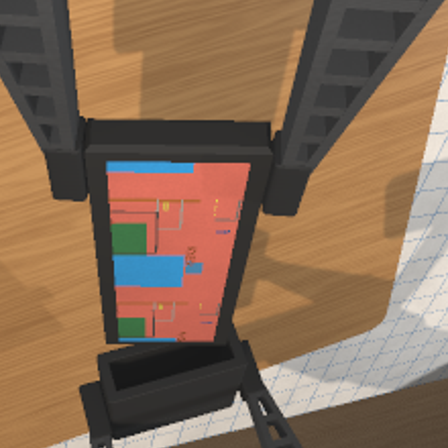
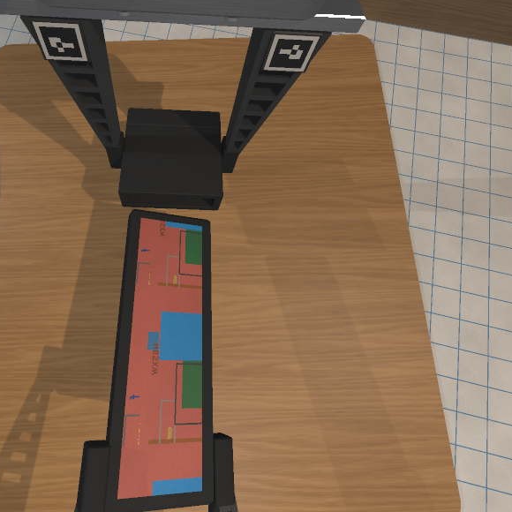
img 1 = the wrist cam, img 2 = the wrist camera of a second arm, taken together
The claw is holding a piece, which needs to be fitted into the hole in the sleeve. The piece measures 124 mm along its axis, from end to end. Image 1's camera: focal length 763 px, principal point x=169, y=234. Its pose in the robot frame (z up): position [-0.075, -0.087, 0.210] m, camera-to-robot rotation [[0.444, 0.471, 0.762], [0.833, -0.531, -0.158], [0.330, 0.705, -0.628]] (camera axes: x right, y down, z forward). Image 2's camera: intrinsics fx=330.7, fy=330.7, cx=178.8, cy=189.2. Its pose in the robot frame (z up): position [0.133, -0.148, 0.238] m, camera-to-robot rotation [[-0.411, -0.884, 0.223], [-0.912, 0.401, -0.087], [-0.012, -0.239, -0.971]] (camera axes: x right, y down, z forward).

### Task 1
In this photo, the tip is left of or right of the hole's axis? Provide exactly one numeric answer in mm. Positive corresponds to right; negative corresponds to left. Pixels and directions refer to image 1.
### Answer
-3.2
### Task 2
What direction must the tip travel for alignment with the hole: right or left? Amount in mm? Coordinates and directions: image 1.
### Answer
3.2 mm right
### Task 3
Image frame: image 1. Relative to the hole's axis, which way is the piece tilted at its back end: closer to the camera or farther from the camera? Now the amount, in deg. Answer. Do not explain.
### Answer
1° farther
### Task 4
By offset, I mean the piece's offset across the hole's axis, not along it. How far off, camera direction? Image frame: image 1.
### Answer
8.2 mm too far from the camera.
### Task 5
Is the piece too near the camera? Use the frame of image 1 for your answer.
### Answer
No
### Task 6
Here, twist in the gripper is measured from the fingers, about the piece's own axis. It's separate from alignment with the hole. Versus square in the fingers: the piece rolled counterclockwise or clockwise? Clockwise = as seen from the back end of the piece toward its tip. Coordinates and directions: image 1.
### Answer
counterclockwise
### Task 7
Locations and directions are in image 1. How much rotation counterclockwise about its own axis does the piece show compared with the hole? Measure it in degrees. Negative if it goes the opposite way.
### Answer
-16
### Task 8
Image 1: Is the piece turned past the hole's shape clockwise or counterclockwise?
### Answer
clockwise
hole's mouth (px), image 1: x=172, y=359
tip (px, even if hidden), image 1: x=165, y=333
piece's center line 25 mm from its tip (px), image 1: x=167, y=306
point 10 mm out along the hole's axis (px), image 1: x=173, y=350
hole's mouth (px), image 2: x=170, y=201
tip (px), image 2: x=170, y=216
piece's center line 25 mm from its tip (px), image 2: x=168, y=260
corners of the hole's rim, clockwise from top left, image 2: x=126, y=195, x=214, y=199, x=211, y=207, x=128, y=204
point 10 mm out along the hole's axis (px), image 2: x=169, y=218
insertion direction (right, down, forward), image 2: [0.03, -0.90, 0.44]
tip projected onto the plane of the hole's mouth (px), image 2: x=170, y=208
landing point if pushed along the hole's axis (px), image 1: x=165, y=338
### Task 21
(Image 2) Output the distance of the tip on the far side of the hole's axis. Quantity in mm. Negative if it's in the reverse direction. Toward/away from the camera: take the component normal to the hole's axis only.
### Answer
+8.8
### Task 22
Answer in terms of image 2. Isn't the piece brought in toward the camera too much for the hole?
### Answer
No
